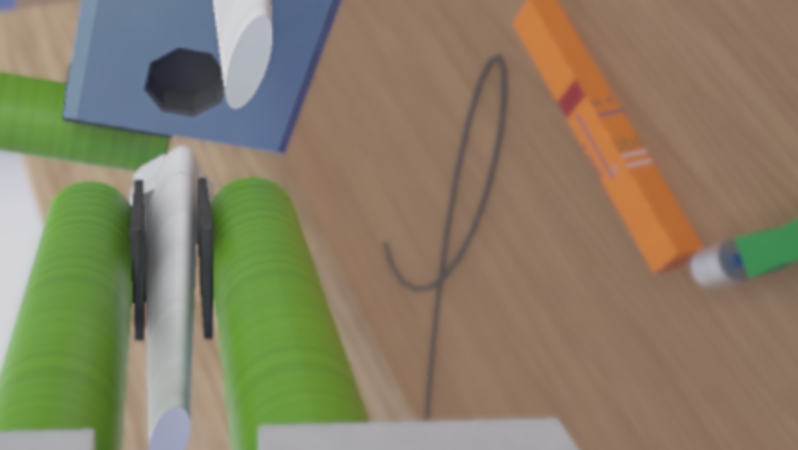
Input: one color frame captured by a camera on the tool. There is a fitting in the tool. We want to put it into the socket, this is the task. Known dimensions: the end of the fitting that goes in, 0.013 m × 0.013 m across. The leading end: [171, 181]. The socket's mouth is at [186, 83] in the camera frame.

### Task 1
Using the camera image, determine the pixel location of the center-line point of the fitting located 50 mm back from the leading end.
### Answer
[169, 436]
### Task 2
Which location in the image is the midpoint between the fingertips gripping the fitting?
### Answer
[171, 229]
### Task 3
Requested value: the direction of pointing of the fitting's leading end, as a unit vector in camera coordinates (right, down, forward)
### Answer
[0.00, -0.70, 0.71]
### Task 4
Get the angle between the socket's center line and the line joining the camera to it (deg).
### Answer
36 degrees
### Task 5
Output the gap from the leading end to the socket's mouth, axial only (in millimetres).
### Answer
27 mm
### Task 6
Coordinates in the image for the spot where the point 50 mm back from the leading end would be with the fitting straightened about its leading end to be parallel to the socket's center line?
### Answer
[169, 436]
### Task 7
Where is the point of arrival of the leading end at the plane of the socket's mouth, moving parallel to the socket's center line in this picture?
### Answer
[173, 81]
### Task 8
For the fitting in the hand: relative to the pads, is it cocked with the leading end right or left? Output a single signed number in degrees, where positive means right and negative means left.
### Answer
1
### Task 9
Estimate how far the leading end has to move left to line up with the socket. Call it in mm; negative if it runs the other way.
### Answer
-2
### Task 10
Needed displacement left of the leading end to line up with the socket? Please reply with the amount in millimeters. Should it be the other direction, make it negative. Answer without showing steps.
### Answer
-2
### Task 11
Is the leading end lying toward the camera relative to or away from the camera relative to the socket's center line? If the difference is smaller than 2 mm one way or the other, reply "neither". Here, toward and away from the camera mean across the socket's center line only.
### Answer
neither
